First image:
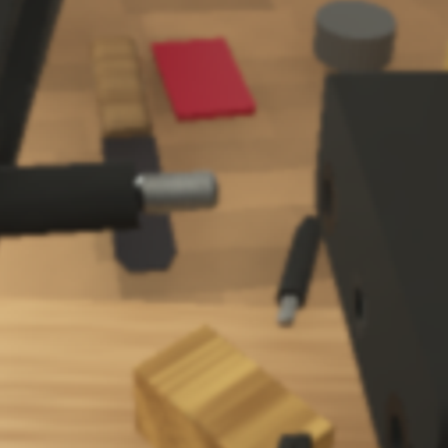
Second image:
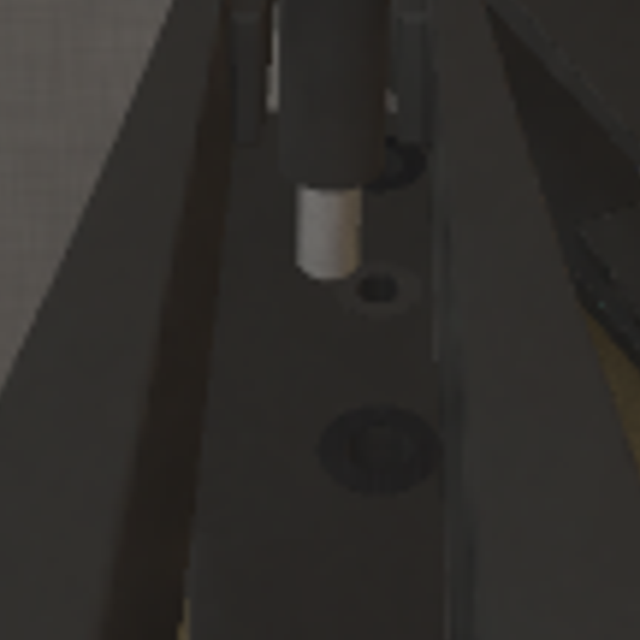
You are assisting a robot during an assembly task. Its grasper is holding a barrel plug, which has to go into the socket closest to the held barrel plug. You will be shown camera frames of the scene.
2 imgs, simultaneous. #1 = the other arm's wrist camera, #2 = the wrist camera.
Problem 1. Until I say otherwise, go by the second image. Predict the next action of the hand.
Shift the barrel plug 5 mm right and 3 mm closer to the camera. Then guide it straight in.
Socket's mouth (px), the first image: (328, 198)
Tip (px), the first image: (217, 190)
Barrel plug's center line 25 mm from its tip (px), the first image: (31, 200)
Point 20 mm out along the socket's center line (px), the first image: (193, 204)
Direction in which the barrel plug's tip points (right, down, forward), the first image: [0.97, -0.07, 0.22]
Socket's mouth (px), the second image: (379, 448)
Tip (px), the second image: (328, 268)
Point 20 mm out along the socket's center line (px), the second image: (379, 256)
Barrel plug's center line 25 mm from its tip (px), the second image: (334, 19)
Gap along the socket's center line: 17 mm
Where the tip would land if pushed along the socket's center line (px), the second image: (329, 427)
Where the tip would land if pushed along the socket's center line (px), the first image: (334, 185)
